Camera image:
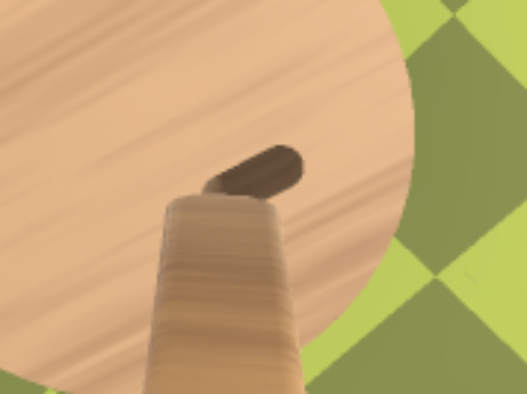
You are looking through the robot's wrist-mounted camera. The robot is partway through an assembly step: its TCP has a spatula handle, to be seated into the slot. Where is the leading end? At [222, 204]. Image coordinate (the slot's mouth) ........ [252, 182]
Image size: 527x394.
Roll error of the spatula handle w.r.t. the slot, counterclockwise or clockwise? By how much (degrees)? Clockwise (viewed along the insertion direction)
32 degrees clockwise
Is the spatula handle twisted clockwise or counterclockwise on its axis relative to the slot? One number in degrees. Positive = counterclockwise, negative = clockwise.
-32
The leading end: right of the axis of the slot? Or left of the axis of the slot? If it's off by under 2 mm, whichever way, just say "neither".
left
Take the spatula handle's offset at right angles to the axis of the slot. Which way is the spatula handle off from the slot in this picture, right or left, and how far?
Left, 4.3 mm
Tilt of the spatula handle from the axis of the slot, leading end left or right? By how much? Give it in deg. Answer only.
0 degrees
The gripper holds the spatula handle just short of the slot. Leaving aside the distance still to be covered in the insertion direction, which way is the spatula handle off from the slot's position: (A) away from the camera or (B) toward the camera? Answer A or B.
B
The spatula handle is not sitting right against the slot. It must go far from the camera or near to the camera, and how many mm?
Far from the camera, by 8.1 mm.
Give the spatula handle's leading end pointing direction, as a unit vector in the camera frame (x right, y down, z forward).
[0.07, -0.32, 0.94]
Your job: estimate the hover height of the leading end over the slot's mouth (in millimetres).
29.5
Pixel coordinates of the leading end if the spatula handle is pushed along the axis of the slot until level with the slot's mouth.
[222, 133]
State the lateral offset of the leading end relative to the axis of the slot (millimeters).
9.2
